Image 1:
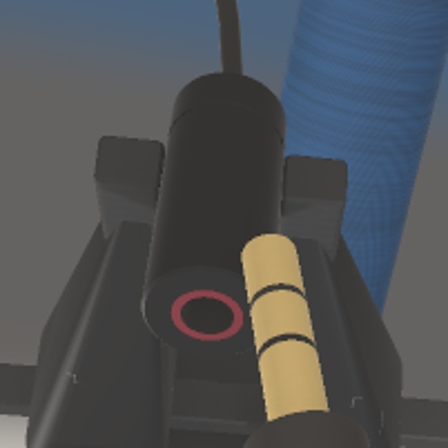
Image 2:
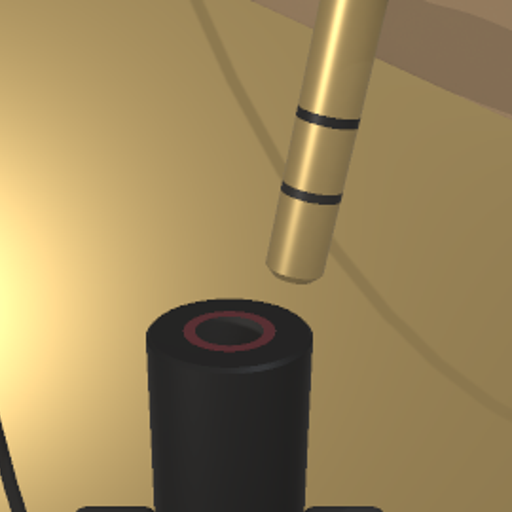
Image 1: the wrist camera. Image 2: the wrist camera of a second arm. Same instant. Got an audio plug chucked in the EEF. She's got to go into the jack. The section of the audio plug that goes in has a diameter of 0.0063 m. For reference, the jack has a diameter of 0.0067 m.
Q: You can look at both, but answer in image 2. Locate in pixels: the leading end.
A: (292, 276)

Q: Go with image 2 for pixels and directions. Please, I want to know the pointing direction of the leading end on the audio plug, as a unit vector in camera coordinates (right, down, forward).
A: [-0.18, 0.85, 0.50]

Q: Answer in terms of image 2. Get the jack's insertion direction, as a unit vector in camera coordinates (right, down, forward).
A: [0.00, 0.84, 0.54]

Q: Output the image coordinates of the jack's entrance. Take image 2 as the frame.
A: (229, 330)

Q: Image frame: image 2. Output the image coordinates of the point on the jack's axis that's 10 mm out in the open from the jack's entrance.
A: (229, 231)

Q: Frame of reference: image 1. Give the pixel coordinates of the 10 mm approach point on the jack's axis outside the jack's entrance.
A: (200, 377)

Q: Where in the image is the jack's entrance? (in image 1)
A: (207, 315)

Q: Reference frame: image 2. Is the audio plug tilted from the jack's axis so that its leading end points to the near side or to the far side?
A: Near side

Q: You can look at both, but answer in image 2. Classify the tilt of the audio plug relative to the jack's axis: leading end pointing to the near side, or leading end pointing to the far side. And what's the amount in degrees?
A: Near side, 2°

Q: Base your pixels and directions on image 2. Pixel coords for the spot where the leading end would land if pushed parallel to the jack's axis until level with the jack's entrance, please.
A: (292, 280)

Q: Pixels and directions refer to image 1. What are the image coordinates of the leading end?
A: (268, 249)

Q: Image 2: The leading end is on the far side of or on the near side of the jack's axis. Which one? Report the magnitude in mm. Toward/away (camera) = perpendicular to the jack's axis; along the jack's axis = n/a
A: Far side, 12.8 mm

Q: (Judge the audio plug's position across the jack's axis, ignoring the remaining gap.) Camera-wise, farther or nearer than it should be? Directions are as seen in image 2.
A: Farther

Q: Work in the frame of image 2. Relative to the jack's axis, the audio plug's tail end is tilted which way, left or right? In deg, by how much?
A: Right, 10°

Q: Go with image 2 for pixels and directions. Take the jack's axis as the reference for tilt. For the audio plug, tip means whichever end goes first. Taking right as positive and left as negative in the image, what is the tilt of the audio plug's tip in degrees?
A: -10°

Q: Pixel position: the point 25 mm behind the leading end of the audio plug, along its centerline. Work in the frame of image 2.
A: (347, 30)

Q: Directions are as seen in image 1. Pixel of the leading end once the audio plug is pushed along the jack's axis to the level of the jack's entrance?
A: (268, 246)

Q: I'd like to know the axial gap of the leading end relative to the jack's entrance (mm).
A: 0.5 mm
